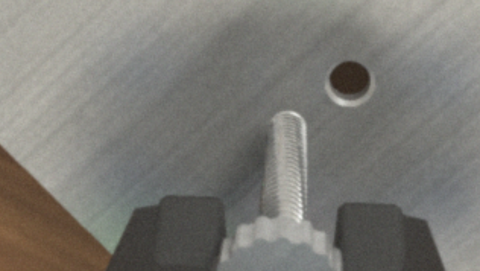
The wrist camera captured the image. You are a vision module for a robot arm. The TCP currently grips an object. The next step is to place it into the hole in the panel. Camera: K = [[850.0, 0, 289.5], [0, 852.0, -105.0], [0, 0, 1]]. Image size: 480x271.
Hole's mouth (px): [350, 82]
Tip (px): [287, 128]
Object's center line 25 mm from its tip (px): [280, 240]
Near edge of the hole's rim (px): [349, 62]
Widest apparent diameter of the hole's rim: 42 px
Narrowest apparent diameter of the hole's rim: 40 px
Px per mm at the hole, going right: 7.8
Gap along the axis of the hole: 0.0041 m
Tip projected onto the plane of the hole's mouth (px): [288, 115]
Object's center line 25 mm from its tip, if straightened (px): [281, 240]
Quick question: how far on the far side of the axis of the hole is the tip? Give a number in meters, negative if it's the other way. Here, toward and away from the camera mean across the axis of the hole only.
0.0042
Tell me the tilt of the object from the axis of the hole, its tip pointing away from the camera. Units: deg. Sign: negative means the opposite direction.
0.1
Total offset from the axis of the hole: 0.0091 m
